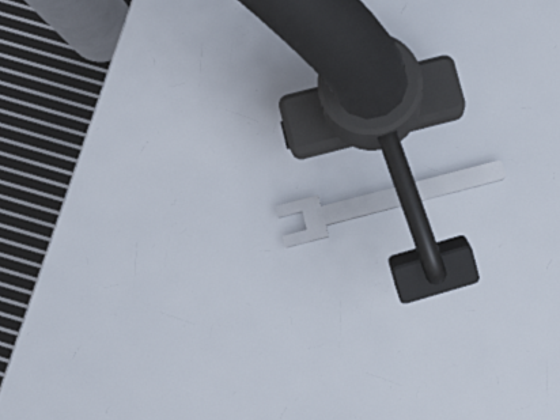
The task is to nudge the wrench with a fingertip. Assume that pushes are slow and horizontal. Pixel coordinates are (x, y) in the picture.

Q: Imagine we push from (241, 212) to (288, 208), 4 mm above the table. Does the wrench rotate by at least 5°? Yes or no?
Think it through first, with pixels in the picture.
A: In the picture, it goes mostly right.
The center of mass is at (382, 200).
The push's line passes through the center of mass.
Pushing right, through the center of mass, slides it with almost no turn.
Answer: No
